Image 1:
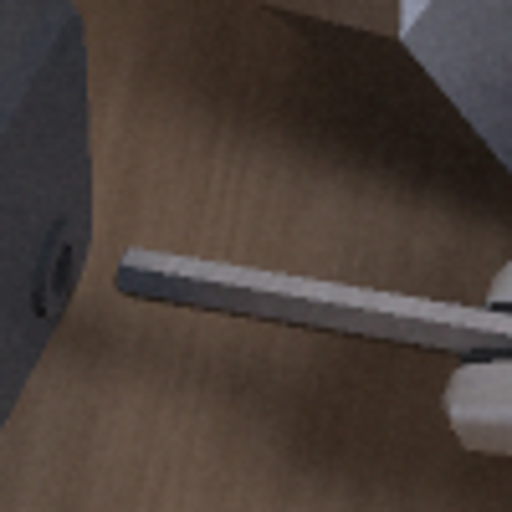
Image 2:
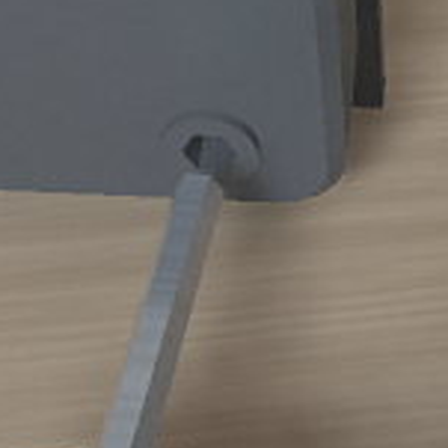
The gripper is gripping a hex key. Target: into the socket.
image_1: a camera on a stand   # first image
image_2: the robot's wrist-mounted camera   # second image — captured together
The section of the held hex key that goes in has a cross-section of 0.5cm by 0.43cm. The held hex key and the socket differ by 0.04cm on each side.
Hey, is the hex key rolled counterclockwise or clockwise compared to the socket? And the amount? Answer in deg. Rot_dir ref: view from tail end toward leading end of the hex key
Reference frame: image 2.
1.7° counterclockwise

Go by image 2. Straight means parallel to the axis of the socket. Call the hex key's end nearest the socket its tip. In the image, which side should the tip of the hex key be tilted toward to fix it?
Left

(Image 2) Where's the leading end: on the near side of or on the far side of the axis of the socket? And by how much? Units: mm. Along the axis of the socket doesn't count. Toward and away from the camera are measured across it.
1.7 mm to the near side

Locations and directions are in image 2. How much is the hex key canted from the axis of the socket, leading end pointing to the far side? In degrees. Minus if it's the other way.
+6.7

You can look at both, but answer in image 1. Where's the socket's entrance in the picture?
[62, 269]

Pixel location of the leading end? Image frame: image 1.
[124, 271]

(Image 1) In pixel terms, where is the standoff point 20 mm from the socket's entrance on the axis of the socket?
[256, 315]

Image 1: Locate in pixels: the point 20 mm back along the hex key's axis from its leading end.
[314, 305]

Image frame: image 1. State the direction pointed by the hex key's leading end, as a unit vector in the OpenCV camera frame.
[-0.90, -0.14, 0.41]

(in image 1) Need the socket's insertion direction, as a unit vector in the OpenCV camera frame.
[-0.94, -0.20, 0.28]

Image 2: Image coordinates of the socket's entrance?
[209, 152]

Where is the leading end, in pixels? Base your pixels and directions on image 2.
[200, 189]

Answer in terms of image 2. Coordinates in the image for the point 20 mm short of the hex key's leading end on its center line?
[159, 328]

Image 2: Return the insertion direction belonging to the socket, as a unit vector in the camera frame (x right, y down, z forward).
[0.00, -0.85, 0.53]

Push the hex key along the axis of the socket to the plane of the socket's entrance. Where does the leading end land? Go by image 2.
[207, 141]

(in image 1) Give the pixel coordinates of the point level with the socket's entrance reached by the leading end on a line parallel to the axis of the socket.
[61, 257]

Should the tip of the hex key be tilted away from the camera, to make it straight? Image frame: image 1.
No
